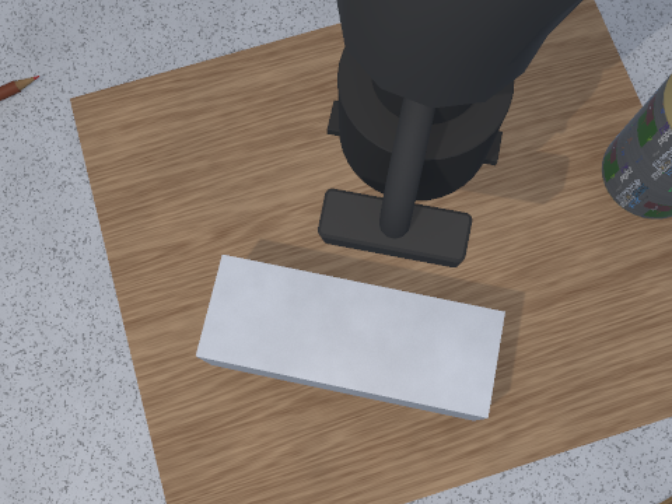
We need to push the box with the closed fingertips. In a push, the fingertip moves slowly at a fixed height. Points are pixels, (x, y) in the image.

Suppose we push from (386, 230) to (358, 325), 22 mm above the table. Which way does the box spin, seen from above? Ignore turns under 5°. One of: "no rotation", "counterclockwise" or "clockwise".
no rotation
